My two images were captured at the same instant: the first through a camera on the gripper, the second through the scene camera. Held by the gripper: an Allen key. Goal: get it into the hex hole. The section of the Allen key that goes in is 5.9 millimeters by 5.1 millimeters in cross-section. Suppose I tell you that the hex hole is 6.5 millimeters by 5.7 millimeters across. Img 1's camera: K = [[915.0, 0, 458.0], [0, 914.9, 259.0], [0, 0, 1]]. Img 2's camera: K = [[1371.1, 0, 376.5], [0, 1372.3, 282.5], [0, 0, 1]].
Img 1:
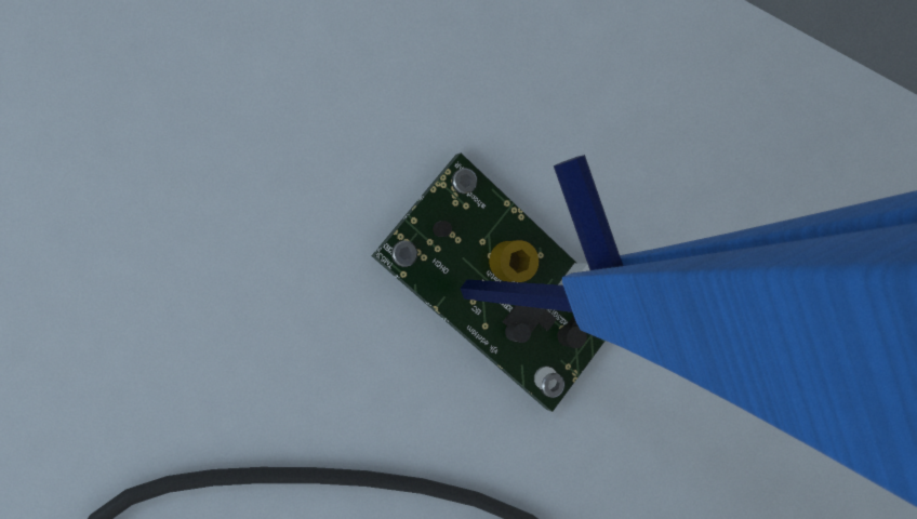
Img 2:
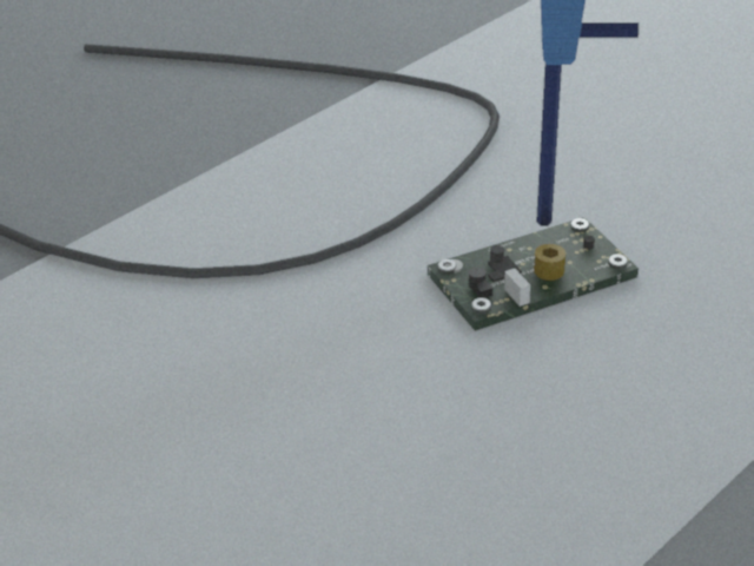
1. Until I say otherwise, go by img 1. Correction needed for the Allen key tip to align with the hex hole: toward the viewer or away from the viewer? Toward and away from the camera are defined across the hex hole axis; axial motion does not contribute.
away

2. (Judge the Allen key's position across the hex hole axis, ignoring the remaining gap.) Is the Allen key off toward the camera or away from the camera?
toward the camera
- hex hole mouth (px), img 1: (519, 261)
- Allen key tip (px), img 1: (470, 289)
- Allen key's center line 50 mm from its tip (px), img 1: (552, 297)
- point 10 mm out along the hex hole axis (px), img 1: (535, 261)
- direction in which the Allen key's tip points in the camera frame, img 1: [-0.33, 0.00, 0.94]
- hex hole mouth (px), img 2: (550, 252)
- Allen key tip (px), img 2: (544, 222)
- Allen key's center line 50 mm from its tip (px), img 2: (551, 103)
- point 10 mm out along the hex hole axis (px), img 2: (551, 229)
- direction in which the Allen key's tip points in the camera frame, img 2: [0.03, 0.79, 0.61]
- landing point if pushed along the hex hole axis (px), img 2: (543, 226)
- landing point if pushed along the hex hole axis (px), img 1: (468, 289)
